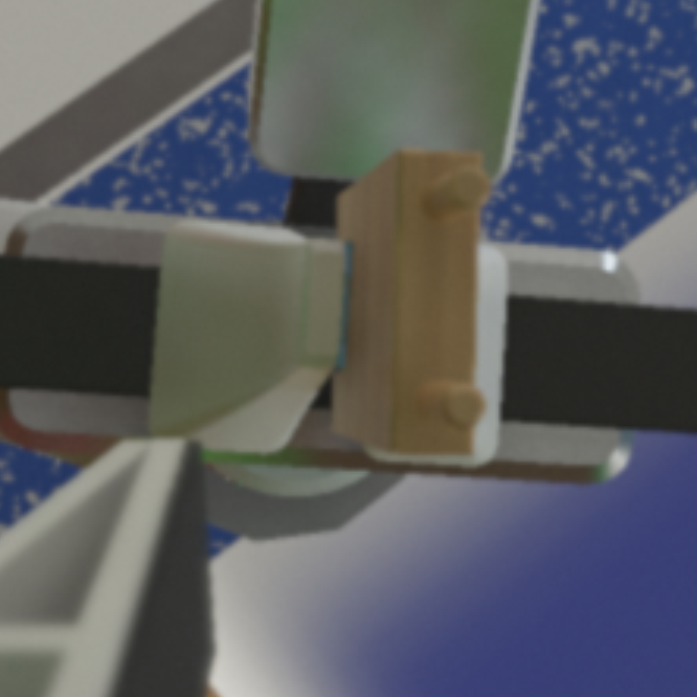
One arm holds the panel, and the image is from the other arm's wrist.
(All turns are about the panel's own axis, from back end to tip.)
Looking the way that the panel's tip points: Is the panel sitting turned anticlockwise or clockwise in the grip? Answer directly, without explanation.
Clockwise

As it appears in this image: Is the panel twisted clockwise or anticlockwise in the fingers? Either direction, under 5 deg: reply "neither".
neither

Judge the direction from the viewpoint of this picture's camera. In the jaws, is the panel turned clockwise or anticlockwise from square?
Anticlockwise
